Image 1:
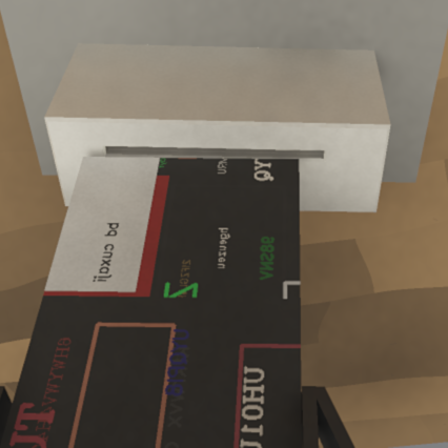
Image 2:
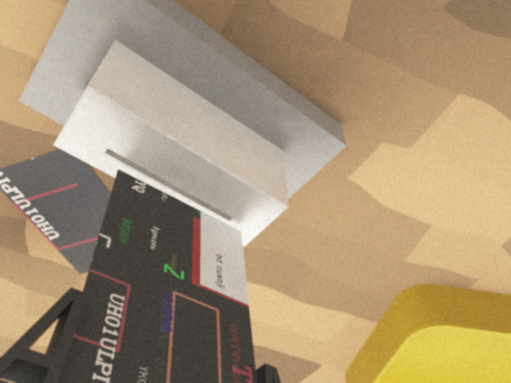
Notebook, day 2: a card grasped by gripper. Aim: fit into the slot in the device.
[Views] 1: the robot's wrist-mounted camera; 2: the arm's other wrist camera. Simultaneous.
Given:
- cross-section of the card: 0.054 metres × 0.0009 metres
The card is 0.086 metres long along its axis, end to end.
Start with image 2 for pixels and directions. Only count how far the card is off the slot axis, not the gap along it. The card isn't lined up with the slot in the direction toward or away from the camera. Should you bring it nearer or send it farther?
Nearer

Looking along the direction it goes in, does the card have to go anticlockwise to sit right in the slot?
No

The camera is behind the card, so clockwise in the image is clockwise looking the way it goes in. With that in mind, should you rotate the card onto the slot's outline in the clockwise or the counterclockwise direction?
Rotate it in the clockwise direction.

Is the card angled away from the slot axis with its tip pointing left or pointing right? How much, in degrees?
Left, 4°

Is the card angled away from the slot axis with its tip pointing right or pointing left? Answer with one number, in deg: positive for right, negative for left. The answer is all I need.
-4

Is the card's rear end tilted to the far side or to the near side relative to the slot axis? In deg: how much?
Near side, 7°

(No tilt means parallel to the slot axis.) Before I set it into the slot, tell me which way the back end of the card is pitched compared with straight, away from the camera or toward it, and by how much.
Toward the camera by 7°
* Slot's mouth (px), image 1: [215, 153]
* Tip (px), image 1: [191, 158]
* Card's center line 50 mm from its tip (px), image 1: [166, 336]
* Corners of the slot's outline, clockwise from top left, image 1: [104, 147], [324, 151], [323, 159], [106, 155]
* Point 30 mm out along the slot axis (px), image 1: [205, 235]
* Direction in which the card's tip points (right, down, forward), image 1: [0.02, -0.75, 0.66]
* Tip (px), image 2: [182, 202]
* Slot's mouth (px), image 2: [172, 188]
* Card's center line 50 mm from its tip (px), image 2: [176, 300]
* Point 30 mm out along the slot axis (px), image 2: [160, 245]
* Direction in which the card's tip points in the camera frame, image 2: [-0.09, -0.57, 0.81]
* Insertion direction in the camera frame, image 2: [0.00, -0.66, 0.76]
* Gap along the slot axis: 3.4 mm
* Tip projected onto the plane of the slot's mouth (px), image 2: [184, 196]
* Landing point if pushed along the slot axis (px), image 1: [192, 150]

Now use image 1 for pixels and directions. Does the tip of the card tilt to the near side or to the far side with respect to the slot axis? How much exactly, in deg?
Near side, 8°

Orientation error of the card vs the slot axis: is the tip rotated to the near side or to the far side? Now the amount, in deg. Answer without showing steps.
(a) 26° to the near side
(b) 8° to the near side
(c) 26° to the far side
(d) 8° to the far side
b

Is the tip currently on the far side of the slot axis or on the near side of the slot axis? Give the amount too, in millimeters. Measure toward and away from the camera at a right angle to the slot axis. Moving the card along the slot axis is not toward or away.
0.0 mm
